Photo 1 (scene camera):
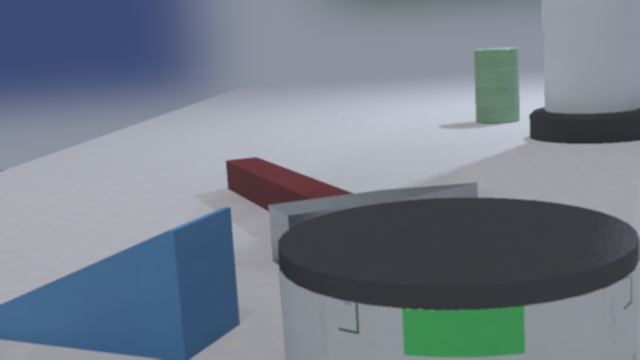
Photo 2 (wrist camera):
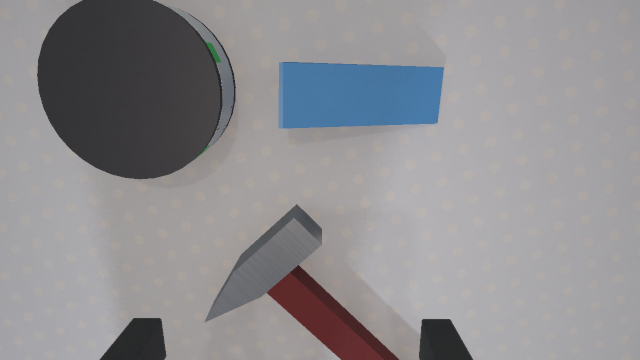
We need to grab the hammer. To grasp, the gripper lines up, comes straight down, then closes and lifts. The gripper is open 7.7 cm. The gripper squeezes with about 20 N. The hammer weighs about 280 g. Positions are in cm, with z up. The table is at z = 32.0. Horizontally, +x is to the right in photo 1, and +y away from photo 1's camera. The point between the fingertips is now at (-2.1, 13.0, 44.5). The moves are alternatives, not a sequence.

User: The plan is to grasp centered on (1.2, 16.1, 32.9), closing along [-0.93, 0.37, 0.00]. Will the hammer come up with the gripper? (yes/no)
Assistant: yes

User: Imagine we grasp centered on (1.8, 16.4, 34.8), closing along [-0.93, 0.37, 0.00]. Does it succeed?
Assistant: No

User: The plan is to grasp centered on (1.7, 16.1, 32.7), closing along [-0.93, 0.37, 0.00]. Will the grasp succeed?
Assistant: Yes

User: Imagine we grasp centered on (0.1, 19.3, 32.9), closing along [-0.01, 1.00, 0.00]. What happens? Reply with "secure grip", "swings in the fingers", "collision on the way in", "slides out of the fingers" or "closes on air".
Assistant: collision on the way in

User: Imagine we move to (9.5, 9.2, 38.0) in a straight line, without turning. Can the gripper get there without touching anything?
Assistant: Yes

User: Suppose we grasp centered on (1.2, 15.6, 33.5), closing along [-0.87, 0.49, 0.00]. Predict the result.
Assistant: It's held firmly, and lifts cleanly.

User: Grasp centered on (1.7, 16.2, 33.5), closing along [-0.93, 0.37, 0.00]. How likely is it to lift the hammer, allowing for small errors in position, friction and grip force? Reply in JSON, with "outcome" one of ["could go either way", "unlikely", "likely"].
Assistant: {"outcome": "likely"}
